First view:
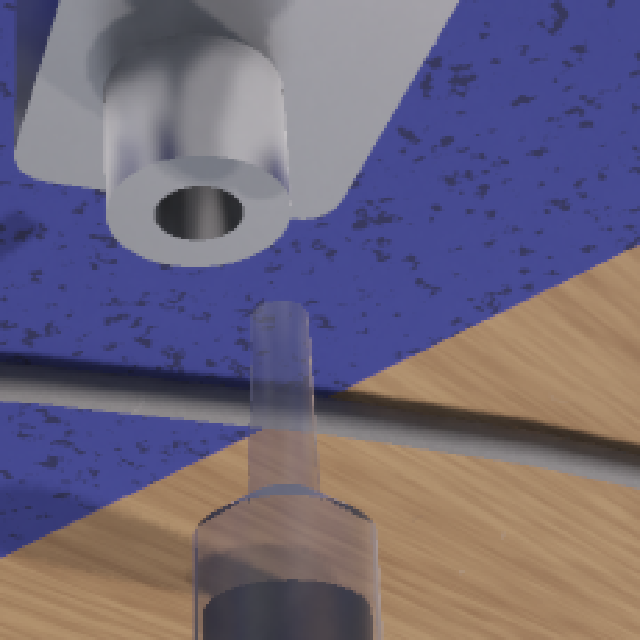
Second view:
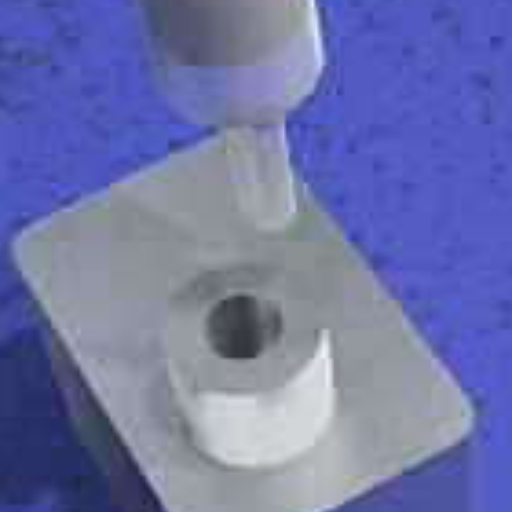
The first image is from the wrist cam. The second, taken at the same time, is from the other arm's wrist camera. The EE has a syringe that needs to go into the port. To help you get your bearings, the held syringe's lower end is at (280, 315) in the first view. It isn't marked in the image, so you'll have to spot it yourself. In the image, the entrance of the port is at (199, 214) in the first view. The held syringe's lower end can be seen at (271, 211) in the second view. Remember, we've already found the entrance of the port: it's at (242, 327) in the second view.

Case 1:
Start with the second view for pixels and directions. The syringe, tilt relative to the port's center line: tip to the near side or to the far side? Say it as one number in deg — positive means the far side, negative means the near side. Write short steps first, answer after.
If it were straight, the syringe would be seen about 40° from end-on
It's seen about 39° from end-on
Its tail end leans 40 - 39 = 1° to the near side, so its tip points to the far side
=> 1
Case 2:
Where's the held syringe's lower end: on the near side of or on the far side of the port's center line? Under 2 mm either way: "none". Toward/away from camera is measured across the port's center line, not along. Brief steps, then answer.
The second view: tip at (271, 211), port at (242, 327)
The first view: tip at (280, 315), port at (199, 214)
Let g be the gap along the axis, d the offset away from the second view's camera, and s the offset to the right in the second view
s ≈ 4.2 mm
In the second view it looks 9.4 mm out along the axis: 0.59 g + 0.81 d - 0.02 s = 9.4
In the first view it looks 8.0 mm out along the axis: 0.81 g - 0.46 d + 0.37 s = 8.0
Solving: g = 10.3 mm, d = 4.2 mm
=> far side
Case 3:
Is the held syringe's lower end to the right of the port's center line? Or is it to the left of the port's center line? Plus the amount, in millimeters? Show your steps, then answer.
Tip at (271, 211), port at (242, 327)
Gap along the axis ≈ 10.4 mm
Pushed straight in, it lands at (282, 283)
Its miss has a component of 46.4 px right
Scale that way ≈ 10.98 px/mm
Offset = 46.4 / 10.98 = 4.2 mm
=> right, 4.2 mm
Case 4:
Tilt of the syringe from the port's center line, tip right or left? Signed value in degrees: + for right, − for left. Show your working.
Tip at (271, 211)
20 mm back along its center line: (237, 57)
If it were straight, that would be at (246, 52)
The difference has a component of 9.8 px left
At about 12.82 px/mm, that's 9.8 / 12.82 = 0.8 mm
Its tail end leans asin(0.8 / 20) = 2° that way, so its tip points right
=> 2
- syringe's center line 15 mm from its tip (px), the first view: (284, 486)
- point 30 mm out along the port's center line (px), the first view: (215, 551)
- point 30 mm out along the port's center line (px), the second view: (199, 103)
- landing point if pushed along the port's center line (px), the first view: (272, 206)
